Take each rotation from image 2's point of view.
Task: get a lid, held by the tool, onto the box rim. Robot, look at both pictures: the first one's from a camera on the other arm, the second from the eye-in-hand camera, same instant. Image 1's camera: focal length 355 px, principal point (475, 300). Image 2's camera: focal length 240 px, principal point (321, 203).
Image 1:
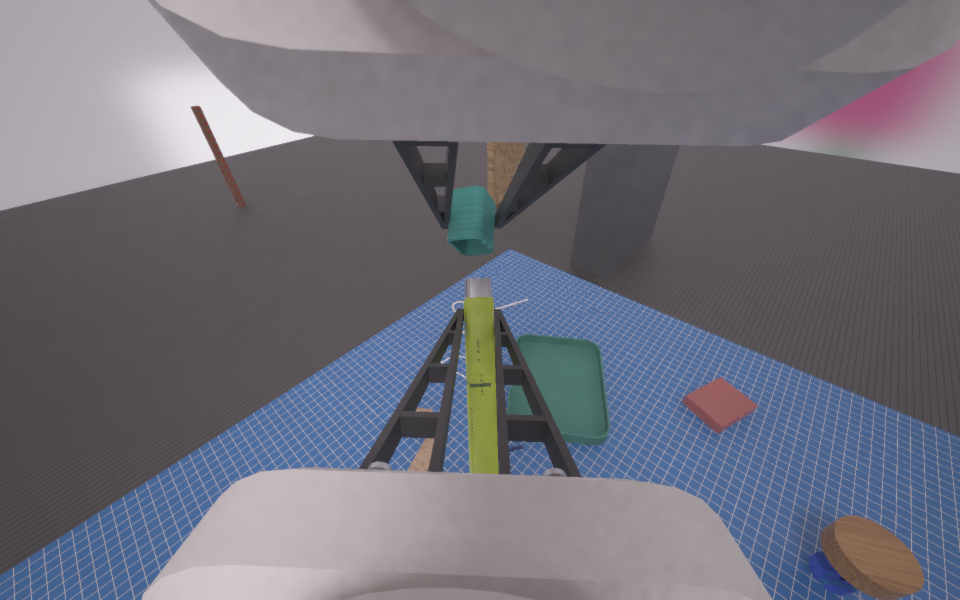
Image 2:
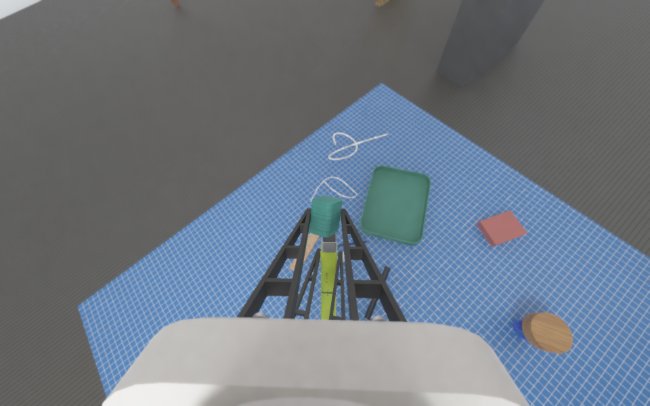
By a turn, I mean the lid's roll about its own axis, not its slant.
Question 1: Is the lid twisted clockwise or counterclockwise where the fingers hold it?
Clockwise

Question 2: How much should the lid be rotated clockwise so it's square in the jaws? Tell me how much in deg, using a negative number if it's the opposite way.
-27
